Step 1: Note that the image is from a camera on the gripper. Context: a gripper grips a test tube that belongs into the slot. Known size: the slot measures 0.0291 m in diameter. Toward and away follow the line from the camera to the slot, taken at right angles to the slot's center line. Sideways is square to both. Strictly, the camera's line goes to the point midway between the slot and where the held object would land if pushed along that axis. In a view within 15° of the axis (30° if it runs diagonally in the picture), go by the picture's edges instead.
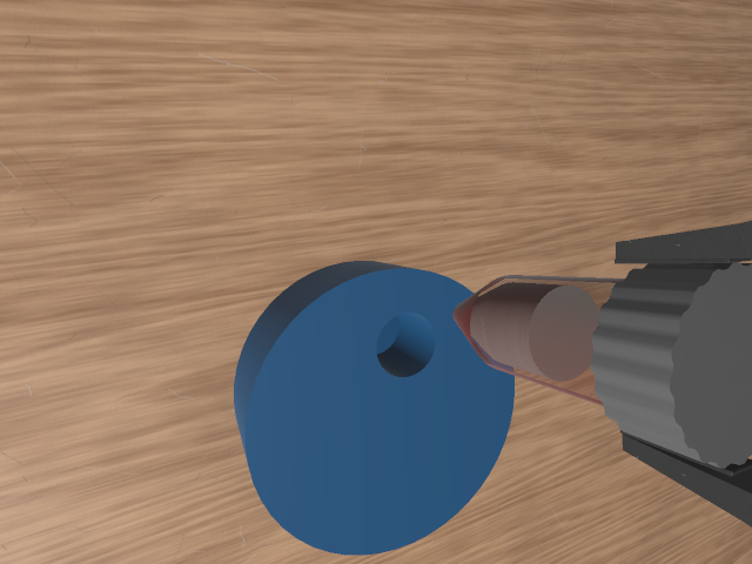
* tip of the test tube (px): (461, 314)
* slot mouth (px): (406, 345)
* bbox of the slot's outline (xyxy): [376, 312, 435, 377]
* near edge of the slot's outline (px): (379, 334)
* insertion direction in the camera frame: [-0.39, -0.12, 0.91]
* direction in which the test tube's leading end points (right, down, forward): [-0.38, -0.04, 0.92]
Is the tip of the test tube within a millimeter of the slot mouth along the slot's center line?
no
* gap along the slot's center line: 42.9 mm
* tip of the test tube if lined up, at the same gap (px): (462, 375)
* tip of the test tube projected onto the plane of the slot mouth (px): (405, 296)
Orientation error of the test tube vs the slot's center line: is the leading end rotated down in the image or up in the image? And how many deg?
down, 4 degrees
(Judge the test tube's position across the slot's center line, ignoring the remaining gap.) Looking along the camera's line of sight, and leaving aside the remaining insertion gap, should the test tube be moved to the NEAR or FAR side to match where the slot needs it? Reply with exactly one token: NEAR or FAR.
FAR
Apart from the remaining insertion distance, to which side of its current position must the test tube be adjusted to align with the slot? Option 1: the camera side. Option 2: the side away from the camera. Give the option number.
2
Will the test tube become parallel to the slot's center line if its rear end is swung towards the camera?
no
